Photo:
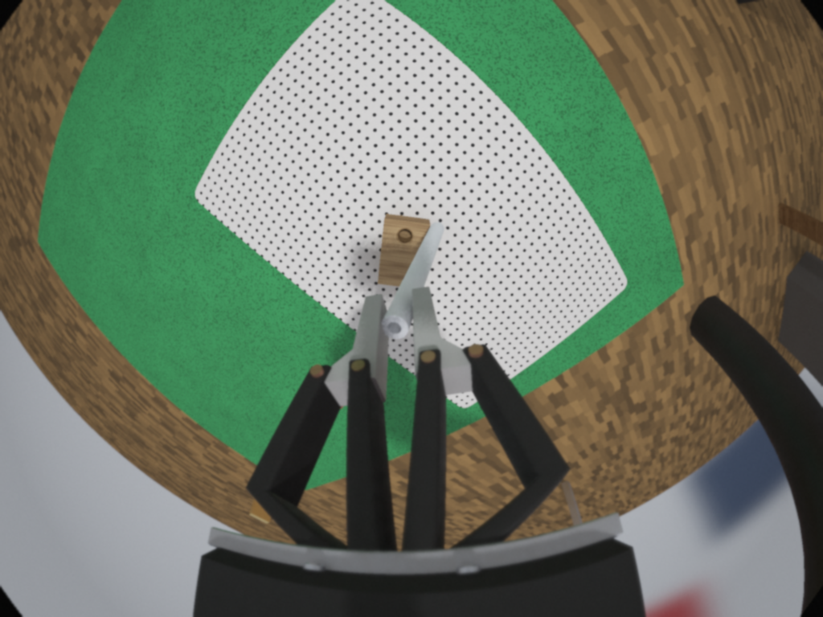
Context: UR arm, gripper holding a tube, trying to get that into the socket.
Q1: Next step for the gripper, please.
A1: Tilt the tube's rear end 10° right, pivoting on its leading end. Shift the tube 26 mm left and 8 mm away from the camera. Then slide it straight in.
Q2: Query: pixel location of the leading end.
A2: (437, 228)
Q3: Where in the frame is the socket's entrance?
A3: (405, 236)
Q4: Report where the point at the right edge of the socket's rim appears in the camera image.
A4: (412, 236)
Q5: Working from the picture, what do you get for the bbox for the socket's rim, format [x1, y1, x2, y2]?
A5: [397, 229, 412, 243]
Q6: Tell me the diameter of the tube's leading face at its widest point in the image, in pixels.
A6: 14 px
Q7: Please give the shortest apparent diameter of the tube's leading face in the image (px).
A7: 13 px
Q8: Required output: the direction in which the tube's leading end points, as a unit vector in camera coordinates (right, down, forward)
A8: [0.19, -0.51, 0.84]
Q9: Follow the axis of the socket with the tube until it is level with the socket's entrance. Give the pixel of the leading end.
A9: (436, 225)
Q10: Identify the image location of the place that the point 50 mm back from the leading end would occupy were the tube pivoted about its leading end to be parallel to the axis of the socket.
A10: (442, 248)
